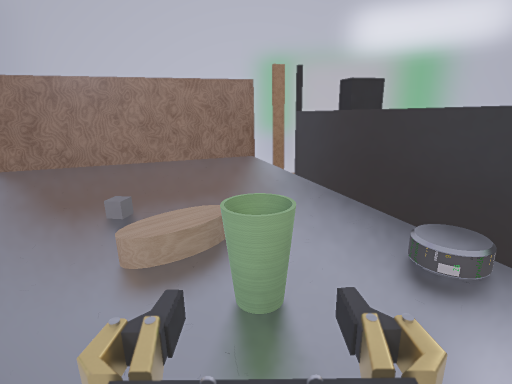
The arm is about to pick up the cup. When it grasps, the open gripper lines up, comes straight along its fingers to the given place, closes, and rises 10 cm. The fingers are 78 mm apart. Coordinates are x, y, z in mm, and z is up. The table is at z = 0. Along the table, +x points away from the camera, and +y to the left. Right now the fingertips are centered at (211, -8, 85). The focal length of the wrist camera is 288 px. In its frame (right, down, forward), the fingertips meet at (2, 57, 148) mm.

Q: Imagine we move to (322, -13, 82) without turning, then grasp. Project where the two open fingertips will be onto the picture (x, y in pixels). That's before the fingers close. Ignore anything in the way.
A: (220, 226) and (308, 225)

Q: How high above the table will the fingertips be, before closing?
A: 82 mm

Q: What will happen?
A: It's held firmly, and lifts cleanly.

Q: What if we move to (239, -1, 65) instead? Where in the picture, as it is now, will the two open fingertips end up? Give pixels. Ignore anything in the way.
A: (187, 302) and (311, 300)

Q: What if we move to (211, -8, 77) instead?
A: (186, 317) and (335, 315)

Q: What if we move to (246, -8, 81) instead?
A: (198, 274) and (320, 272)

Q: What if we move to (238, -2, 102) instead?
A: (183, 249) and (315, 247)
